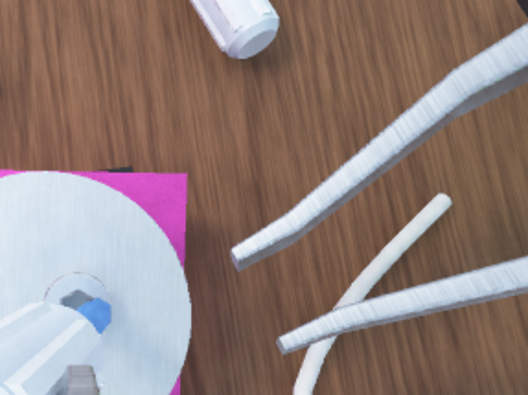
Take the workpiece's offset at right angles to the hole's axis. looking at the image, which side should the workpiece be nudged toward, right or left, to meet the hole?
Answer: left
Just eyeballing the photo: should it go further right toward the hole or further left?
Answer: It should go further left.
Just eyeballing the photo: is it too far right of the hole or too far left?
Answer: It's too far right.
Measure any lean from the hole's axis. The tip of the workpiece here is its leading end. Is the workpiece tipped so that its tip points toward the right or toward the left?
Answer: Its tip points toward the right.
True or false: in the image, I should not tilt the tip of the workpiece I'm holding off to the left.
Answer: False
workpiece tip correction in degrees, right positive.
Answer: -9.9
